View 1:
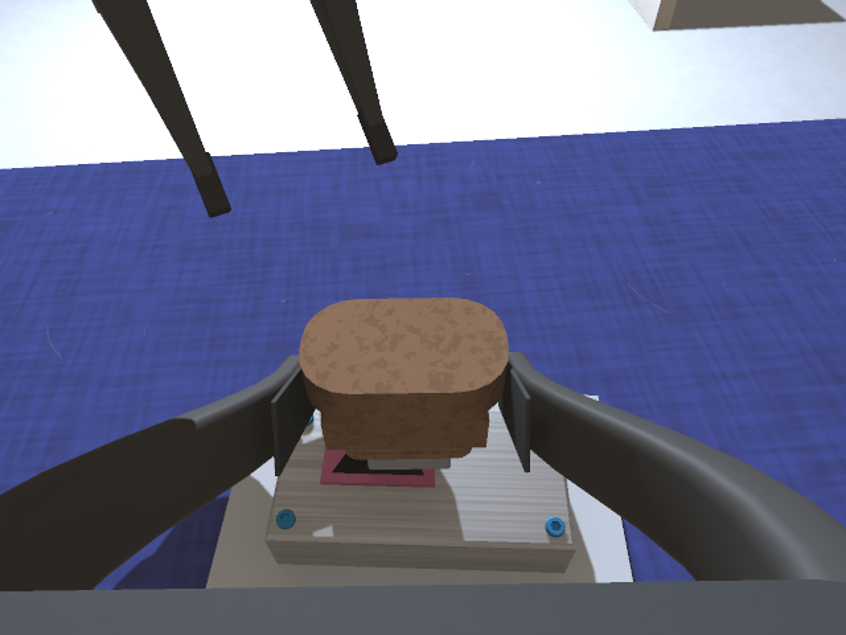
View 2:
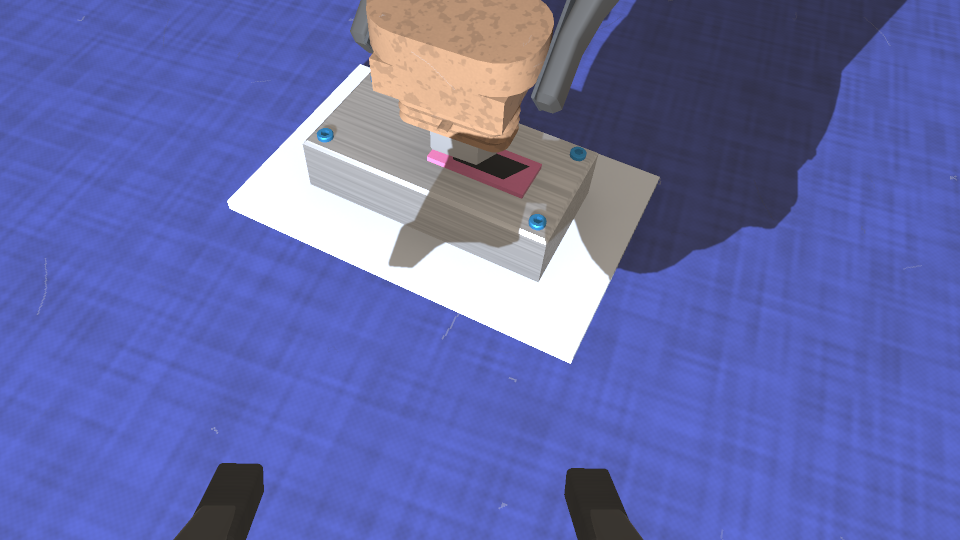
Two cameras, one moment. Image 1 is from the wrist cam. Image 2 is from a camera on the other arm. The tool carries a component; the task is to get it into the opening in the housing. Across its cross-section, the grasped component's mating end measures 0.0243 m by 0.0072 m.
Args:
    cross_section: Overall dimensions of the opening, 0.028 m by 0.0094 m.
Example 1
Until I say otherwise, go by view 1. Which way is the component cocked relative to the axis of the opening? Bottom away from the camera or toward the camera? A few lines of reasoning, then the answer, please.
Bottom at (409, 459)
50 mm back along its center line: (404, 350)
If it were straight, that would be at (404, 359)
The difference has a component of 9.5 px away from the camera
At about 3.3 px/mm, that's 9.5 / 3.3 = 2.9 mm
Its rear end leans asin(2.9 / 50) = 3° that way, so its bottom points toward the camera
=> Toward
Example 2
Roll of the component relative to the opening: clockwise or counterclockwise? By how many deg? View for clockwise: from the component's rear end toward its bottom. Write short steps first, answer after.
Across its bottom, its midline runs from (373, 459) to (446, 458)
Matched to the opening, that would run from (373, 458) to (446, 460)
So it's rolled about 3° counterclockwise
=> 3 degrees counterclockwise
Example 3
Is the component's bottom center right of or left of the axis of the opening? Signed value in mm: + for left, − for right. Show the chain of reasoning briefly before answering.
Bottom at (409, 459), opening at (379, 459)
Gap along the axis ≈ 0.4 mm
Pushed straight in, it lands at (409, 459)
Its miss has a component of 30.4 px right
Scale that way ≈ 3.3 px/mm
Offset = 30.4 / 3.3 = 9.2 mm
=> -9.2
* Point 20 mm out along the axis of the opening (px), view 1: (374, 425)
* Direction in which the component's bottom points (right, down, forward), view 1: [0.01, 0.70, 0.71]
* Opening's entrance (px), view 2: (484, 160)
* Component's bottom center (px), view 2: (458, 149)
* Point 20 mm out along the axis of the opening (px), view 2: (488, 112)
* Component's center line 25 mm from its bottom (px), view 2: (458, 91)
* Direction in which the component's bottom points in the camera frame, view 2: [-0.02, 0.55, 0.84]
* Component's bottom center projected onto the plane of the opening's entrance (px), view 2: (458, 150)
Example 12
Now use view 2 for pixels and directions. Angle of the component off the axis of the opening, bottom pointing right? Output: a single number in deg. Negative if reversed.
1
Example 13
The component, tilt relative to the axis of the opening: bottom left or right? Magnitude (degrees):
1 degree right
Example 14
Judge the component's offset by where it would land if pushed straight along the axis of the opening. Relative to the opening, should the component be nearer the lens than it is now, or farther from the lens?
Nearer
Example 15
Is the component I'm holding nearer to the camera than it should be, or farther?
It's farther than it should be.
